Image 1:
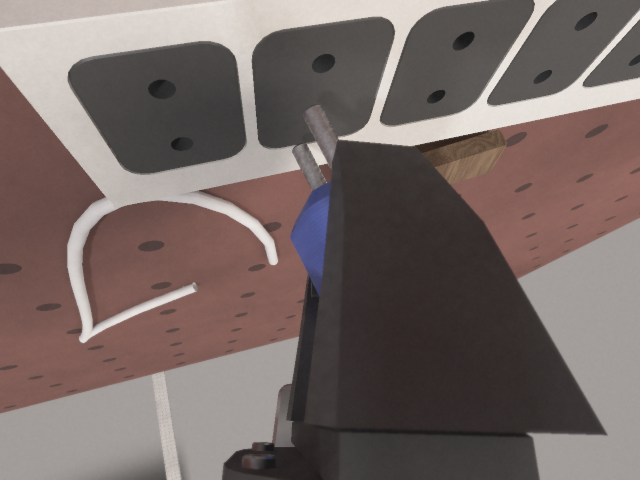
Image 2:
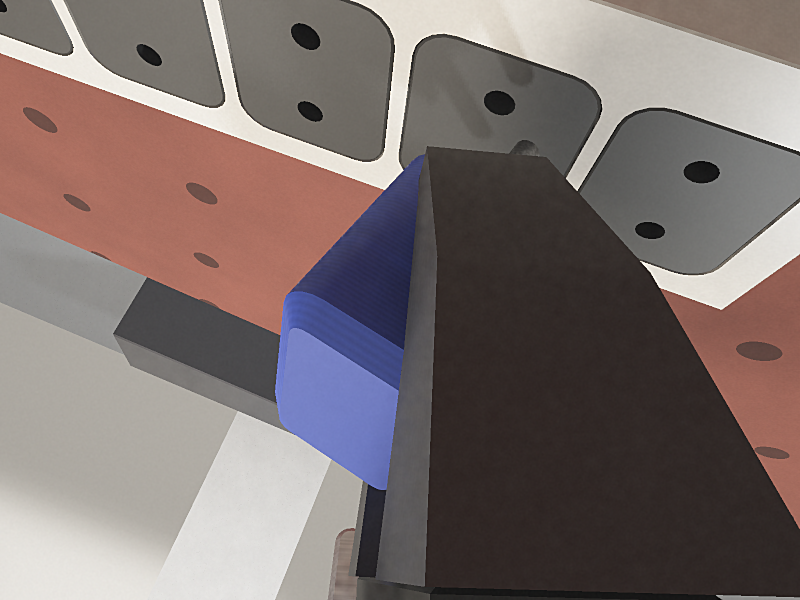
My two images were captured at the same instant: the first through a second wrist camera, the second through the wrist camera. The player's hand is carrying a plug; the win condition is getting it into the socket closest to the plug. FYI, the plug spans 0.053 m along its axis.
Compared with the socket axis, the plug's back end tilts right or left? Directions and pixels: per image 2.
Left

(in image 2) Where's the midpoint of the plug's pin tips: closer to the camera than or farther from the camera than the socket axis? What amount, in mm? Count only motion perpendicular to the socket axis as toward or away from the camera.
0 mm

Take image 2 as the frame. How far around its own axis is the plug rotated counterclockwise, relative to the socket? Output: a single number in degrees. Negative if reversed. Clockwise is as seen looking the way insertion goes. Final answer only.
-1

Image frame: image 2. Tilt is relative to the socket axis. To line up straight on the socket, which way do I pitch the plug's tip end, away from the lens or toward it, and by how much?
Toward the lens, 13°

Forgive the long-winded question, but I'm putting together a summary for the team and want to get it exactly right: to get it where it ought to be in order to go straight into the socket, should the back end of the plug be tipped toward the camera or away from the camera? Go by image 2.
Away

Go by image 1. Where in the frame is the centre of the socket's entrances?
[319, 93]

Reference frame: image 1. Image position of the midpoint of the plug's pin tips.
[304, 129]

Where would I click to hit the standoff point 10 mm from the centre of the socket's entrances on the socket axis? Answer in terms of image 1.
[332, 126]

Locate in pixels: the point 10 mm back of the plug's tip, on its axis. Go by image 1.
[323, 166]

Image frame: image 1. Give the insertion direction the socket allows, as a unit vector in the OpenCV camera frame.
[-0.29, -0.89, 0.35]

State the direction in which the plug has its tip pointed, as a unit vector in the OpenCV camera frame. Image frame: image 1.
[-0.45, -0.89, 0.09]

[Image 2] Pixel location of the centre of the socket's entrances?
[487, 139]

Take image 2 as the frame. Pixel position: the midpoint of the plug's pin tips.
[508, 191]

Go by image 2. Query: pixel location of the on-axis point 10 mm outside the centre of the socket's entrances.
[471, 181]

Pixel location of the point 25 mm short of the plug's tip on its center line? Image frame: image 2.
[442, 281]

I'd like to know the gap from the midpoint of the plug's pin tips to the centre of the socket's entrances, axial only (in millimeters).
9

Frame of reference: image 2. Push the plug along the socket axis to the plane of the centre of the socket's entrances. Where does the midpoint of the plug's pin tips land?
[522, 150]

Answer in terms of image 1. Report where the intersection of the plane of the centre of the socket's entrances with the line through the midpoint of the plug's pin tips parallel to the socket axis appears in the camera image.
[293, 98]

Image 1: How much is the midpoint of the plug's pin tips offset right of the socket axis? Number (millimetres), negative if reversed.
-6

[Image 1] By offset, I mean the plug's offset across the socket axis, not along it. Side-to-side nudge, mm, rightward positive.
6 mm
